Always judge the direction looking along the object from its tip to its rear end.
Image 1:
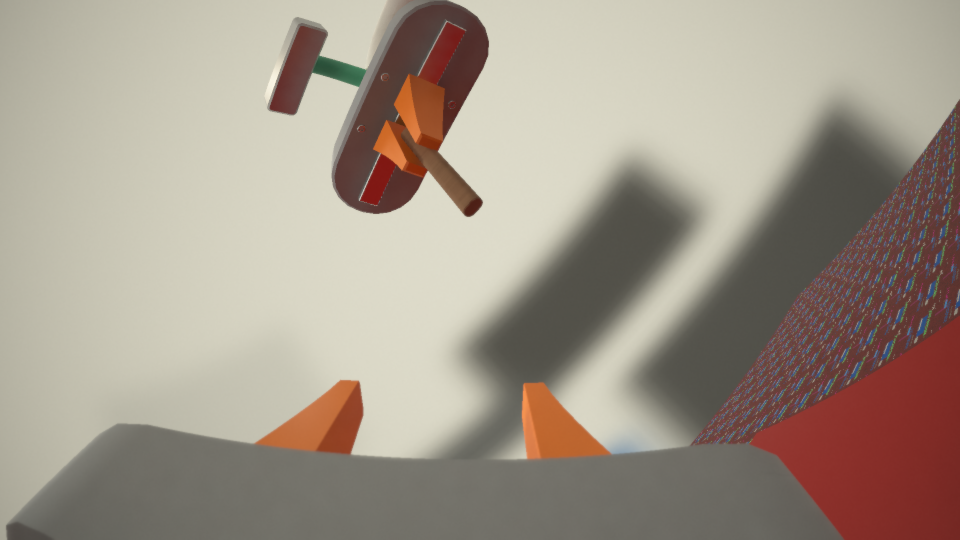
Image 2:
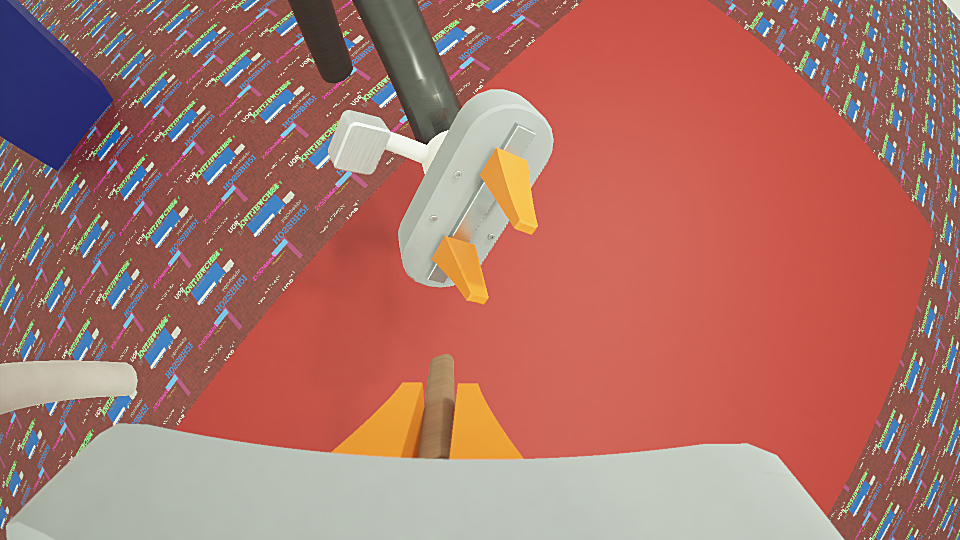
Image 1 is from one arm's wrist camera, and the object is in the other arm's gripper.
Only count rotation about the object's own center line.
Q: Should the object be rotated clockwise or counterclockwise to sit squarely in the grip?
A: counterclockwise

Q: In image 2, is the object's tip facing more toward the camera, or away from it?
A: away

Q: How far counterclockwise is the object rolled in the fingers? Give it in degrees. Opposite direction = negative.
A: -19

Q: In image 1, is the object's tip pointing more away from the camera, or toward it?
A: toward
